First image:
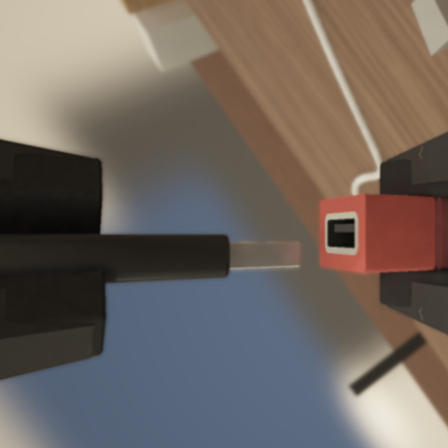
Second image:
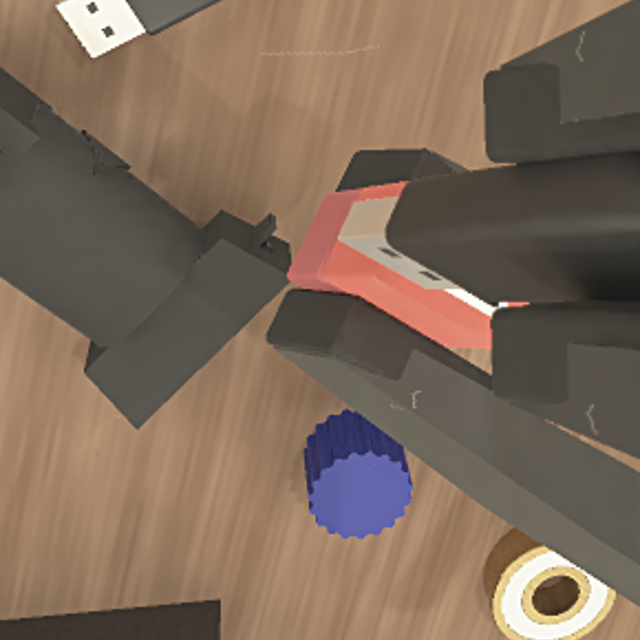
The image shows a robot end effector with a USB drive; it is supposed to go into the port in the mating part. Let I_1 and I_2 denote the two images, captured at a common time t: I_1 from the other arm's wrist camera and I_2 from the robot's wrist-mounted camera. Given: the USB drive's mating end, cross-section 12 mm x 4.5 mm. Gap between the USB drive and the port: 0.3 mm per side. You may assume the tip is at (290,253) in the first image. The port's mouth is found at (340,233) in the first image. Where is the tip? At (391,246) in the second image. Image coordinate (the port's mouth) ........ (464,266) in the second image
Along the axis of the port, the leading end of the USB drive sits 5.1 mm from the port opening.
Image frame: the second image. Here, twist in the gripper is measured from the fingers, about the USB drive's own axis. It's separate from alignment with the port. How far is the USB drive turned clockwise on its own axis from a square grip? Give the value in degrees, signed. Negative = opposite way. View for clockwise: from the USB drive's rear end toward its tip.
29.0
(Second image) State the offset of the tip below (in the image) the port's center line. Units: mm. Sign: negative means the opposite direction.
-2.6
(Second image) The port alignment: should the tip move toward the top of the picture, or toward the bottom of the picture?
down
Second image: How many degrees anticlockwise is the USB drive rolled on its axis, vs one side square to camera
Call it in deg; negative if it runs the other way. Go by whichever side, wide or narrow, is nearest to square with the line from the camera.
-30.6
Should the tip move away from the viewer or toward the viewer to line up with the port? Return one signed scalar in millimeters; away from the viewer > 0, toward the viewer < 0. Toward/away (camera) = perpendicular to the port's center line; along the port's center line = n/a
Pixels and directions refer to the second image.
12.2
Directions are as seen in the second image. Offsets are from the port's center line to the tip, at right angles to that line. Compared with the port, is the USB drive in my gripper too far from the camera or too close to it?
It's too close to the camera.
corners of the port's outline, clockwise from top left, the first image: (327,219), (355,217), (355,248), (327,246)
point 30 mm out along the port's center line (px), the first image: (139,233)
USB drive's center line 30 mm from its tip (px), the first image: (96,257)
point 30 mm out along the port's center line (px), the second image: (632,260)
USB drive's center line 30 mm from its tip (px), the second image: (561,234)
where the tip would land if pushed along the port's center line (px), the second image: (368,248)
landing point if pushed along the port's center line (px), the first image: (316,253)
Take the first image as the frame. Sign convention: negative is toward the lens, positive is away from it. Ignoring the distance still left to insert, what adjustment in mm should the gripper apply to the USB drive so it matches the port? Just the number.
-12.0
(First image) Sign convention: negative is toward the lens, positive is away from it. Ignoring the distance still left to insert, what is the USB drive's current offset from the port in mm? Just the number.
12.0
